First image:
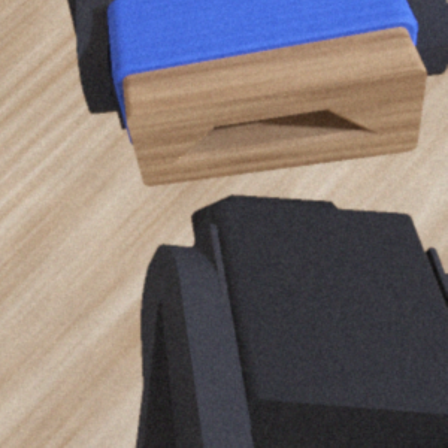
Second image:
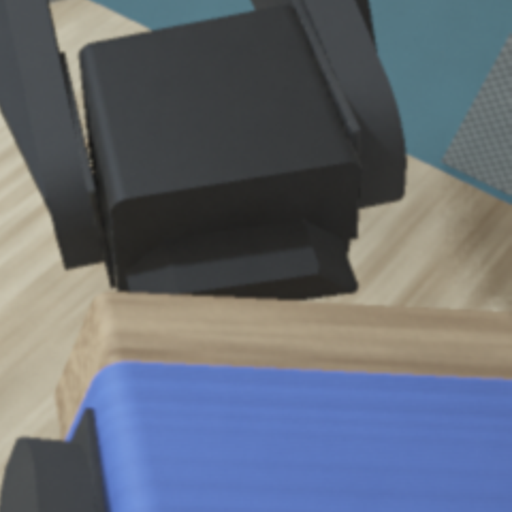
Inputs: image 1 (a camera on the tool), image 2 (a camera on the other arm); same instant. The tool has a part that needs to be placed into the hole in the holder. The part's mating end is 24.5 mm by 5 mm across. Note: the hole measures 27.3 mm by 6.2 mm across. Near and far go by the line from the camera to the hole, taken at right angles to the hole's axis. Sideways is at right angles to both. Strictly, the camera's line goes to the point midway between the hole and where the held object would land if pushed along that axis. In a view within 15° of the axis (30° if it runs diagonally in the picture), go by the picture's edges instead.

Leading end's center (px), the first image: [276, 207]
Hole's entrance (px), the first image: [271, 134]
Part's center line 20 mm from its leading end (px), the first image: [306, 330]
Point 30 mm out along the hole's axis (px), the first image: [317, 310]
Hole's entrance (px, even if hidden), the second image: [272, 358]
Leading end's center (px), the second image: [247, 296]
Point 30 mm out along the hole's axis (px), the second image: [207, 156]
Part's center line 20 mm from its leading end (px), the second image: [209, 168]
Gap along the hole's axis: 11.2 mm
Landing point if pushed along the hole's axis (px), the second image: [273, 378]
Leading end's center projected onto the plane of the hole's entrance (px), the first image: [262, 149]

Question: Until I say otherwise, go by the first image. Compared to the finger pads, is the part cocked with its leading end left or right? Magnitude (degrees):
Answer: 1° right

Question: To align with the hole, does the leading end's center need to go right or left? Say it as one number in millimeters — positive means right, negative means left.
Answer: 1.8

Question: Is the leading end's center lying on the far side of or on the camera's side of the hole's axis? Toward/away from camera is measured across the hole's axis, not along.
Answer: Far side

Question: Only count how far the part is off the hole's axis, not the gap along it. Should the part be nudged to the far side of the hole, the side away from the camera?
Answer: No

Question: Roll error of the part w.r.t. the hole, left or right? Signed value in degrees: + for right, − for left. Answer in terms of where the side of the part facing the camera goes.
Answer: 19

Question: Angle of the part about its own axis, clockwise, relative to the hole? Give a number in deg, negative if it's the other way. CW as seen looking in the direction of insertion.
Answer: 19
